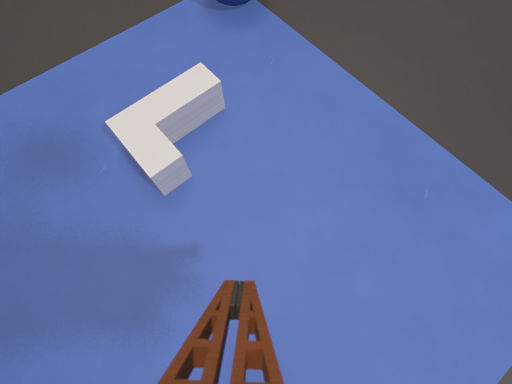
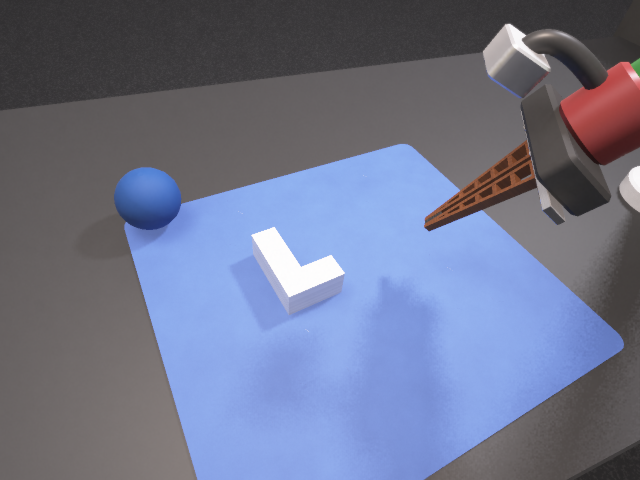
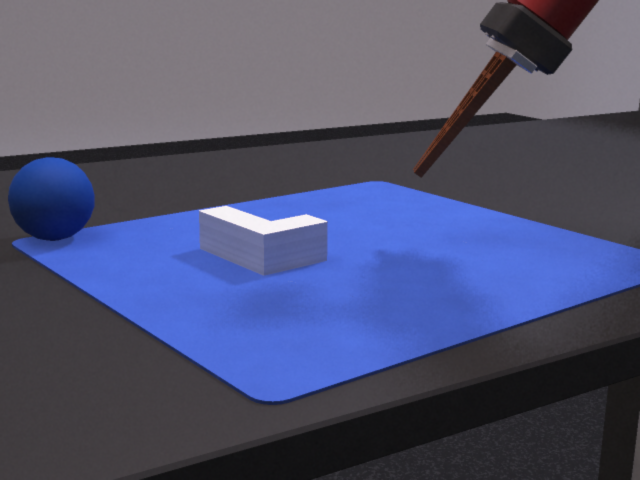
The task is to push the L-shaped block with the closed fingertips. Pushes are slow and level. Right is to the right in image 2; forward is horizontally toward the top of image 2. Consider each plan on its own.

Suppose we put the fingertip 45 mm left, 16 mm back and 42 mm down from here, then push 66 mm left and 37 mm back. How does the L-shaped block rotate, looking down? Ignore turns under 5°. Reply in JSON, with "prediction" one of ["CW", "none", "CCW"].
{"prediction": "CW"}

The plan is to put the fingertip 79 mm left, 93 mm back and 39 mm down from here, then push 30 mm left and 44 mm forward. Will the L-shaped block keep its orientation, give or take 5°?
Yes.

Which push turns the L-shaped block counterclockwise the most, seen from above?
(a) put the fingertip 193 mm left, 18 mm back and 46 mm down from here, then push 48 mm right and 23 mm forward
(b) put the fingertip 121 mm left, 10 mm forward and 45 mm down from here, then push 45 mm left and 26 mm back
(b)
